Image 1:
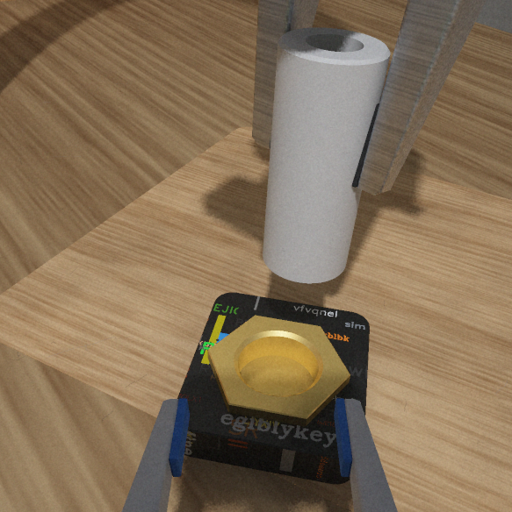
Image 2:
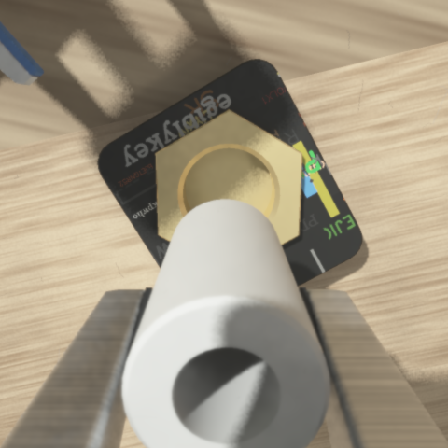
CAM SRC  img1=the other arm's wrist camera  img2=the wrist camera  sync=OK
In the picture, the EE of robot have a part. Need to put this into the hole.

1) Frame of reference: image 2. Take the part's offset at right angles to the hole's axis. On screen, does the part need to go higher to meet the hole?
Yes
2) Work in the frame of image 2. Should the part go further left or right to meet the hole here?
right
